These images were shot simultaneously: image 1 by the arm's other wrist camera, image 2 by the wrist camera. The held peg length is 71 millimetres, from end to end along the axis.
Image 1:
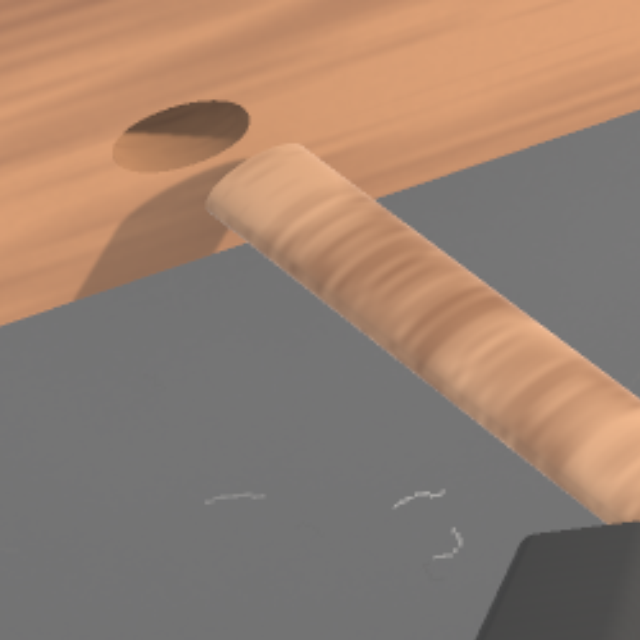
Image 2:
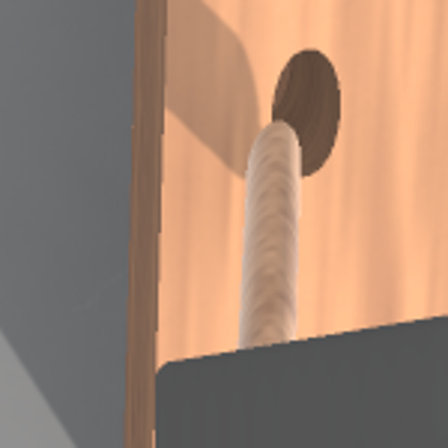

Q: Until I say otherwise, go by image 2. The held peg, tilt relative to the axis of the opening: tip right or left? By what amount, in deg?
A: 5 degrees right
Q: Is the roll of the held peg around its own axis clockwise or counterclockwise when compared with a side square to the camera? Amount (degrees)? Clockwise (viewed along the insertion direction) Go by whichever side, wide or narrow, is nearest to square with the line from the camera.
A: 3 degrees clockwise
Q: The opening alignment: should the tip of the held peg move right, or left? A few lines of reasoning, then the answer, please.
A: Tip at (273, 170), opening at (305, 113)
Gap along the axis ≈ 3.8 mm
Pushed straight in, it lands at (267, 161)
Its miss has a component of 31.7 px left
Scale that way ≈ 13.75 px/mm
Offset = 31.7 / 13.75 = 2.3 mm
Answer: right
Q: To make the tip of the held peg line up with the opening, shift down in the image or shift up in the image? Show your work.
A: Tip at (273, 170), opening at (305, 113)
Gap along the axis ≈ 3.8 mm
Pushed straight in, it lands at (267, 161)
Its miss has a component of 49.6 px down in the image
Scale that way ≈ 13.18 px/mm
Offset = 49.6 / 13.18 = 3.8 mm
Answer: up
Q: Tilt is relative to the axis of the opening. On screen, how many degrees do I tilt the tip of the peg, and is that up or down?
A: 21°, down
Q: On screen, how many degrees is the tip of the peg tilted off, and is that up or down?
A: 21°, up
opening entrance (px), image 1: (181, 136)
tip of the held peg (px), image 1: (255, 178)
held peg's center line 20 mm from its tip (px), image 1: (438, 318)
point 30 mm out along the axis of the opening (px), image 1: (296, 385)
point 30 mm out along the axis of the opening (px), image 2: (369, 186)
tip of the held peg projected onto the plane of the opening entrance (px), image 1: (242, 150)
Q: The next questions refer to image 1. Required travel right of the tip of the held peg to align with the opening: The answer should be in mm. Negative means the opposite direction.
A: -3.4
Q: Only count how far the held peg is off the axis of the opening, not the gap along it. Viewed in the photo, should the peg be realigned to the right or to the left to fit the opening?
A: Left
